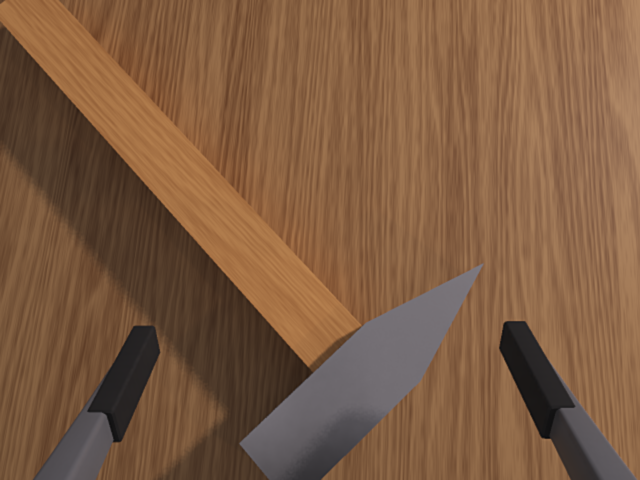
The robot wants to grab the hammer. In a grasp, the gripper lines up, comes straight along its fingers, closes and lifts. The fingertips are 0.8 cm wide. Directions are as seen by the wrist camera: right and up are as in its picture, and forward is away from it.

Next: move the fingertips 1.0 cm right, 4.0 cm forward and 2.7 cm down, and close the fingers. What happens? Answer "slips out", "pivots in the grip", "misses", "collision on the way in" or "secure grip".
secure grip
